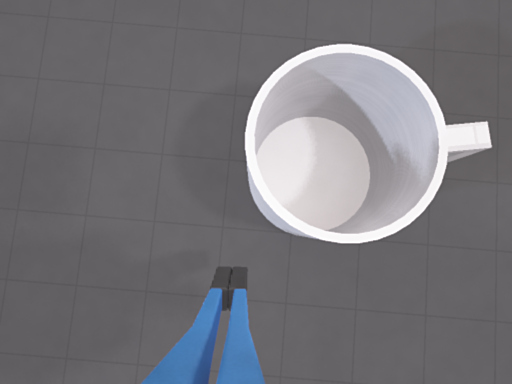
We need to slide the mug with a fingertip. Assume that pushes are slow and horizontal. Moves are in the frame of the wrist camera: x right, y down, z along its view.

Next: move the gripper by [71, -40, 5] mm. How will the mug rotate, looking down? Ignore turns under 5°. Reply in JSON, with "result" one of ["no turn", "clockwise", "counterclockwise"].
{"result": "counterclockwise"}

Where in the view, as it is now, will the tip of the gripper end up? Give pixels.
[370, 195]

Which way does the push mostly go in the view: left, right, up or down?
right

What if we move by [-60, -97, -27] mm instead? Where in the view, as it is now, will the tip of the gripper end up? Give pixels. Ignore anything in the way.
[84, 62]

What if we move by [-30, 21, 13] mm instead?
[177, 309]
